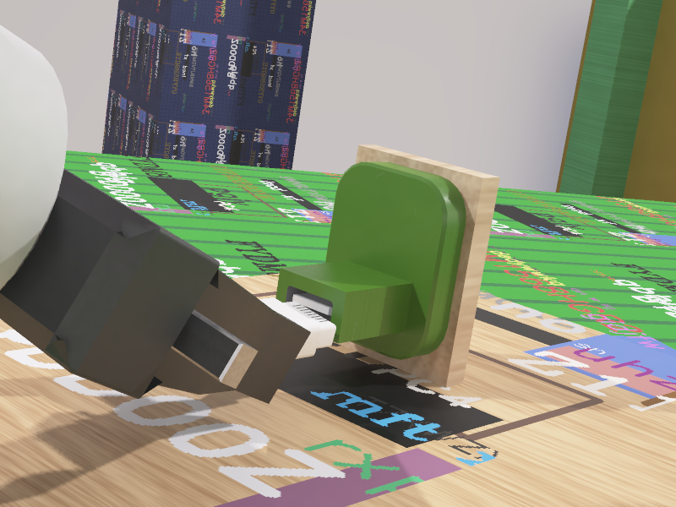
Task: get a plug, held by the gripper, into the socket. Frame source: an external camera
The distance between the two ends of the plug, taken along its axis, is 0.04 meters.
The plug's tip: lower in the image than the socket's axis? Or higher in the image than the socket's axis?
lower
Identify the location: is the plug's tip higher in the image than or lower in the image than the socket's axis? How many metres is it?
0.0053 m lower
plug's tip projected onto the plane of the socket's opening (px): (319, 322)
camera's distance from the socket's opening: 35.2 cm
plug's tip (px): (312, 323)
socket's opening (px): (308, 304)
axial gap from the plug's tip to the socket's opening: 0.0029 m
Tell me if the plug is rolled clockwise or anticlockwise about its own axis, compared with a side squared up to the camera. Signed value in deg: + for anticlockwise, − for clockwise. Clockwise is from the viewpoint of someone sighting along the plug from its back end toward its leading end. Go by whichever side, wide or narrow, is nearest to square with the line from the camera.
-31
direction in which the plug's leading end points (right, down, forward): [0.67, -0.06, 0.74]
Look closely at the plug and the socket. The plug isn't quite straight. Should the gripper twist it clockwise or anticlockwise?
anticlockwise
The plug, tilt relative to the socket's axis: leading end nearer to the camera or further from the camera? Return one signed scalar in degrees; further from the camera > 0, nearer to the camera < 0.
-1
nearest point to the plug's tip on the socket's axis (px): (301, 305)
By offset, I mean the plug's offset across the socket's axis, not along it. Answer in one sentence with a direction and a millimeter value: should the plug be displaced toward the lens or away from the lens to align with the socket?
It should be displaced 3.3 mm away from the lens.
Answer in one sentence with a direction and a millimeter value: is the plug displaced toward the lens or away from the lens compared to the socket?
It is displaced 3.3 mm toward the lens.
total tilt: 1°
